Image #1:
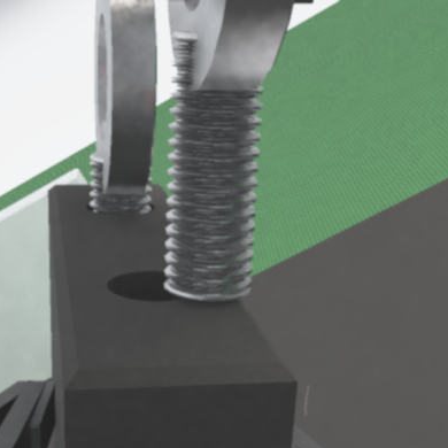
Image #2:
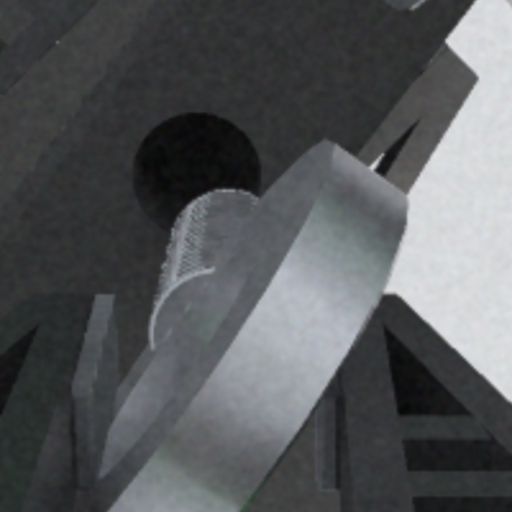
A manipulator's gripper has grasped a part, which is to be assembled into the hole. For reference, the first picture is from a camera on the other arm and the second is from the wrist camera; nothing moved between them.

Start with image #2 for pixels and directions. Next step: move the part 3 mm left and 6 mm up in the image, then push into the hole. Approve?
Yes. It's already straight, so go ahead.
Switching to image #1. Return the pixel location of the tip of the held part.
(207, 289)
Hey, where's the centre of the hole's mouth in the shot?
(154, 285)
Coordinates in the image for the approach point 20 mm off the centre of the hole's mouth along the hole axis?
(158, 107)
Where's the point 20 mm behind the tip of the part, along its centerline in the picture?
(216, 107)
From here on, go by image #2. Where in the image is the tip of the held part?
(229, 244)
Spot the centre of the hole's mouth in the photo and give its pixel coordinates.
(196, 176)
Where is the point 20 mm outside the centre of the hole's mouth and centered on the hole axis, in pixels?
(184, 229)
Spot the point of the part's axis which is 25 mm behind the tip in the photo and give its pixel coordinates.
(219, 325)
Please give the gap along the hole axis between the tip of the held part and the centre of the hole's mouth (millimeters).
0 mm
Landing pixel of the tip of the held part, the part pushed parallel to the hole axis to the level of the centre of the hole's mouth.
(229, 243)
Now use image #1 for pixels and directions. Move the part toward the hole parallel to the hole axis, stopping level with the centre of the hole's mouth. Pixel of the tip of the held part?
(207, 292)
